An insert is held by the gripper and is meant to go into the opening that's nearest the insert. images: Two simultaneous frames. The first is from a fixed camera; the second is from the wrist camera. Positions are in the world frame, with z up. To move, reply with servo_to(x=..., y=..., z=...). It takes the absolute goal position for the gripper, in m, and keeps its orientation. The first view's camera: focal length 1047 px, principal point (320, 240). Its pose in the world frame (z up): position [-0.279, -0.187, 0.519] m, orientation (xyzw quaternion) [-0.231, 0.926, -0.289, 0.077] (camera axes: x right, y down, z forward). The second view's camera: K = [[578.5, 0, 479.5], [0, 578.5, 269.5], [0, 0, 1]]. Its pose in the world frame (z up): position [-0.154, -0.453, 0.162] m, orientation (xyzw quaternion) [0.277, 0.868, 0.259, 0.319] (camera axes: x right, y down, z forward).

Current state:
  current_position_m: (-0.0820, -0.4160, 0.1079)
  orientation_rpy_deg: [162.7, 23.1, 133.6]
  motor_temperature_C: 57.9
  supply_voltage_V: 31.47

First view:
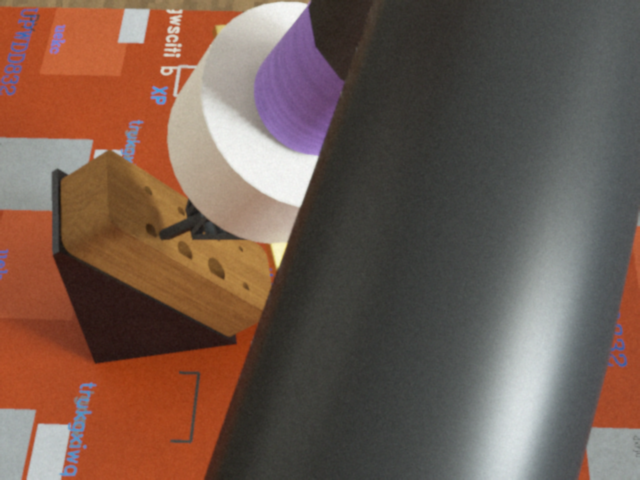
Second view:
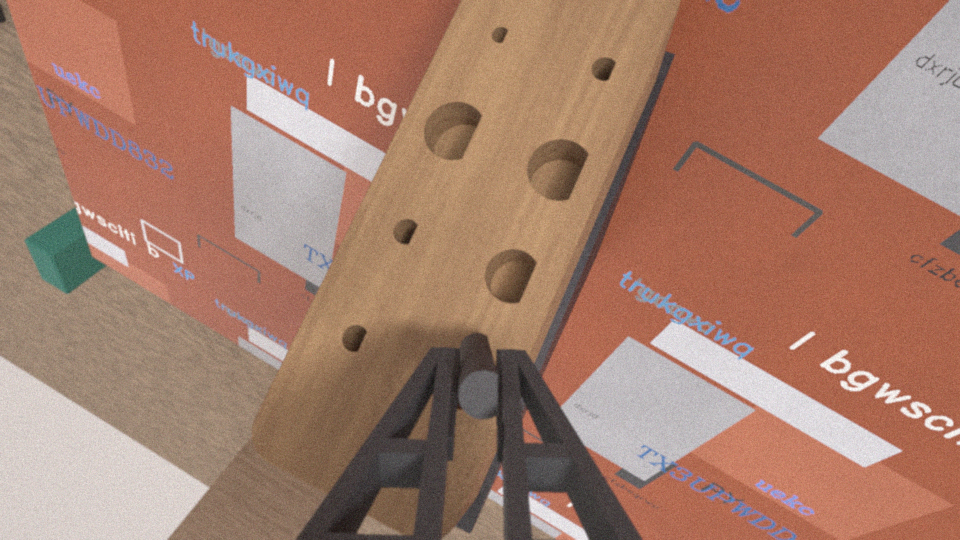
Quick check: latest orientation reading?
[162.7, 23.1, 133.6]
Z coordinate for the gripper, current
0.1079
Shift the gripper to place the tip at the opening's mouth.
servo_to(x=-0.0775, y=-0.4124, z=0.1137)
